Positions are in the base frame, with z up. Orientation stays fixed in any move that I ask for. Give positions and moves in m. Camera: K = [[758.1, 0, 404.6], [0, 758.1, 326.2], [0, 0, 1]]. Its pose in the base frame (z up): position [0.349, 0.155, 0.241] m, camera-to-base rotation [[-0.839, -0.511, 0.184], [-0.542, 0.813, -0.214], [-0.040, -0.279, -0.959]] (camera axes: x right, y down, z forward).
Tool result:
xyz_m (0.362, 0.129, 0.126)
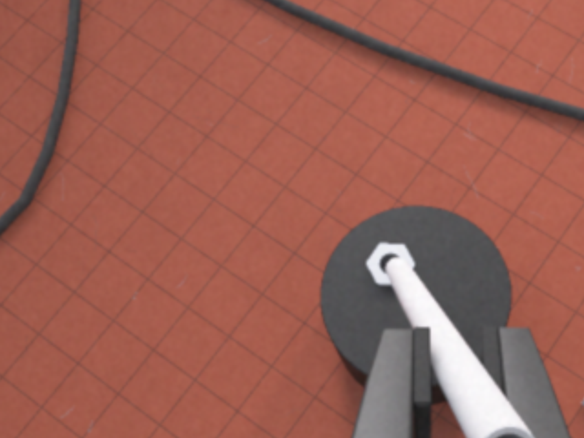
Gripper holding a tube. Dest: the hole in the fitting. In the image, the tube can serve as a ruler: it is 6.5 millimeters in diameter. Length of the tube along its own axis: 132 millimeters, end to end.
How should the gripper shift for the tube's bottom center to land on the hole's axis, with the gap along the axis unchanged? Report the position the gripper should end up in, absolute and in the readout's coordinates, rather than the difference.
(0.368, 0.125, 0.126)
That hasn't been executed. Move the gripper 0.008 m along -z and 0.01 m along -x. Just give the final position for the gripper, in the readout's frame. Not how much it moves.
(0.352, 0.129, 0.118)
